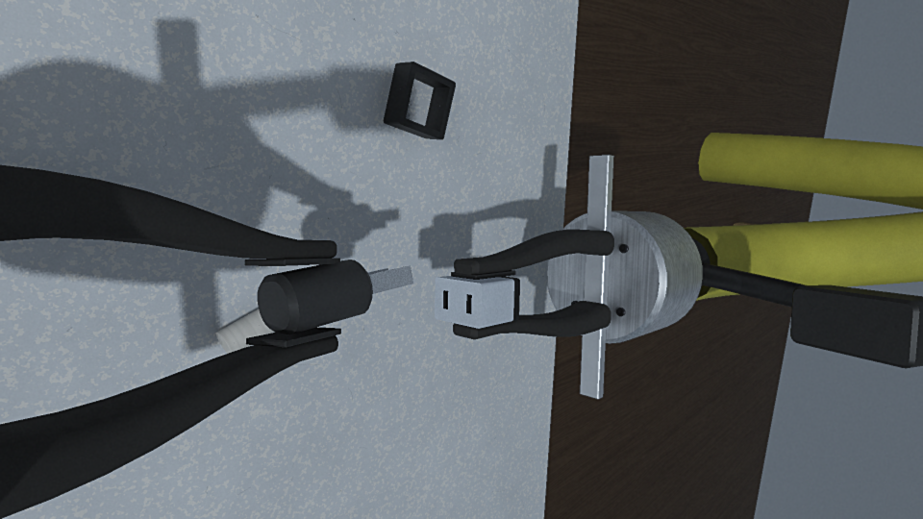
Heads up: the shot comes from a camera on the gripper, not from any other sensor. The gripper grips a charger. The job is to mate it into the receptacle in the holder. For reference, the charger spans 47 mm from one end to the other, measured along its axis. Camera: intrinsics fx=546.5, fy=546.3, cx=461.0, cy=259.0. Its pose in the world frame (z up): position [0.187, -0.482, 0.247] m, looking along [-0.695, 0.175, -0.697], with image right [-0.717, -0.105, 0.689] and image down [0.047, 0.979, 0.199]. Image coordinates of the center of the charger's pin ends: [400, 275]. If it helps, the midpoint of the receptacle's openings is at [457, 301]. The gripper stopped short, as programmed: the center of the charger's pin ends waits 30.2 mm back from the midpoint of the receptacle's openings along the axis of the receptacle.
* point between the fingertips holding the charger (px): [322, 295]
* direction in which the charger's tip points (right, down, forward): [0.70, -0.16, 0.69]
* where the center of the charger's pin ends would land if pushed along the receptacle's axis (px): [459, 269]

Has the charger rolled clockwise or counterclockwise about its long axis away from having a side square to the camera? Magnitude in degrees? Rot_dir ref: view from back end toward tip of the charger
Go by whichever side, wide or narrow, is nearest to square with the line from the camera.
clockwise, 5 degrees

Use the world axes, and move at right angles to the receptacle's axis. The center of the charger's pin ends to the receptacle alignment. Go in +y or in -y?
+y

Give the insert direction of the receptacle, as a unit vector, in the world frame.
[-1.00, 0.00, -0.05]

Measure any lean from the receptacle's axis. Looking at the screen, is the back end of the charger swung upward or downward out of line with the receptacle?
downward

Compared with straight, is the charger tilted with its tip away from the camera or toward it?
It's tilted with its tip toward the camera.

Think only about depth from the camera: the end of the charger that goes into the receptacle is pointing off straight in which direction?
Toward the camera

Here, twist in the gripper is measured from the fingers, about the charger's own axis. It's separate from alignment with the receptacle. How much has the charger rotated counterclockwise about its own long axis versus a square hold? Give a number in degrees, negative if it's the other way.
5

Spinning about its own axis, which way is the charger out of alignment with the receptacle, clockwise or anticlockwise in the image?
It's out anticlockwise.

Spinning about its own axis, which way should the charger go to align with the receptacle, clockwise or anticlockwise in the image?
It should go clockwise.

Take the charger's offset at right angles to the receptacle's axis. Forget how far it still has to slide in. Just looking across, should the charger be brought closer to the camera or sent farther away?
farther away
